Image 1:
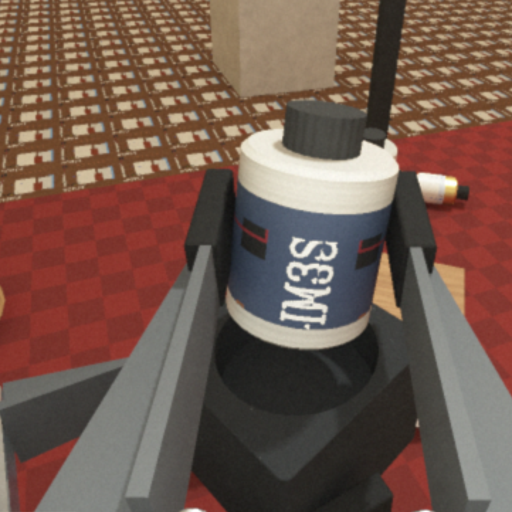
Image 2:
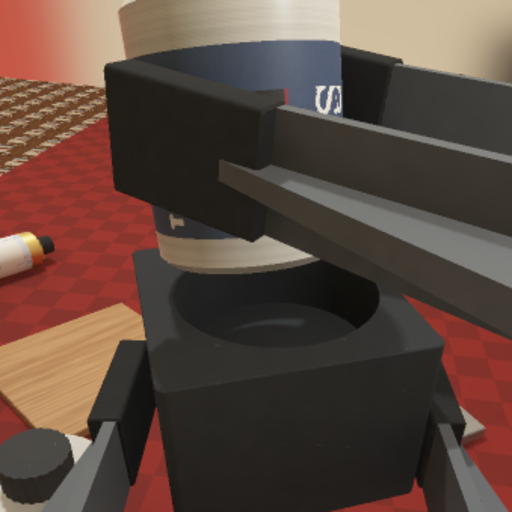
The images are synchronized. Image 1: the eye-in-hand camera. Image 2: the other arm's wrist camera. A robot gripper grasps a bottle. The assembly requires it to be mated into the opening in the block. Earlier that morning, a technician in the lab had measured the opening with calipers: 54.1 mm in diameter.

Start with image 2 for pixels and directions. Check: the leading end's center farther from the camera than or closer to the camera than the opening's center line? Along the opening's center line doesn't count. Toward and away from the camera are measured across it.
farther
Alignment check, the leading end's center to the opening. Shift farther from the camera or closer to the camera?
closer
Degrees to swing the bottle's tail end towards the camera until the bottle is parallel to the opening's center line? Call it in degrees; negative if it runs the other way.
+12
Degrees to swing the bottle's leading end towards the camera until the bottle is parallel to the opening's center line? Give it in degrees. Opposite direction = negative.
-12
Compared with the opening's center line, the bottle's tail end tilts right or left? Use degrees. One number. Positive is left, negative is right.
+5
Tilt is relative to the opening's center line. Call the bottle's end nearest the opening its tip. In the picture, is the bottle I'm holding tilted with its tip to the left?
No
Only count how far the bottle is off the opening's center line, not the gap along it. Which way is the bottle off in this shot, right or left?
It's off to the left.
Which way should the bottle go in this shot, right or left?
It should go right.
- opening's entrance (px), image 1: [296, 344]
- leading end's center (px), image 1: [297, 308]
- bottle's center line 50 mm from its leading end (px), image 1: [318, 166]
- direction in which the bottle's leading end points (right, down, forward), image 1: [-0.14, 0.94, 0.33]
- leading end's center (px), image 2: [254, 250]
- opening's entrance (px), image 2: [276, 289]
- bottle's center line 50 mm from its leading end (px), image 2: [231, 27]
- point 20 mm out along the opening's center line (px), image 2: [277, 216]
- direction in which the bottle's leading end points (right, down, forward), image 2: [0.08, 0.91, 0.42]
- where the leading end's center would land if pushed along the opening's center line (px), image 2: [255, 282]
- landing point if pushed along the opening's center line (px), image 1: [297, 329]
